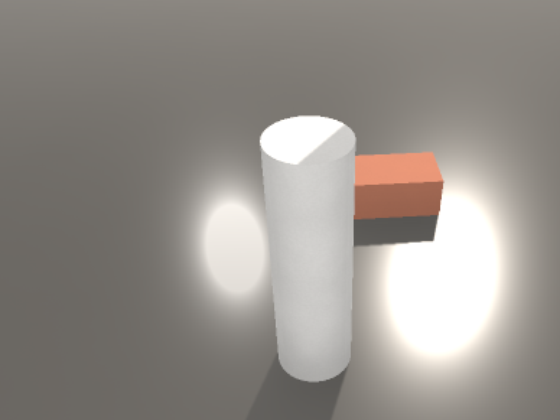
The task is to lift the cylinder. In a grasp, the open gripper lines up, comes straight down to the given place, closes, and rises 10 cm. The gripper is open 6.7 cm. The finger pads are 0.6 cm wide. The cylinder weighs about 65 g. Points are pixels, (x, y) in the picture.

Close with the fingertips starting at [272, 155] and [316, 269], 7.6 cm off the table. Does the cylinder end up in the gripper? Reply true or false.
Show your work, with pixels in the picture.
Way in: clear.
The fingers overlap it by 2.6 cm from their tips.
Width at the pads: 2.9 cm
Once gripped, the pads press on it about 15° from head-on.
Weight: about 65 g
Center of mass: [311, 260], 0.6 cm horizontally from the middle of where it's gripped
The pads can hold that.
Answer: true
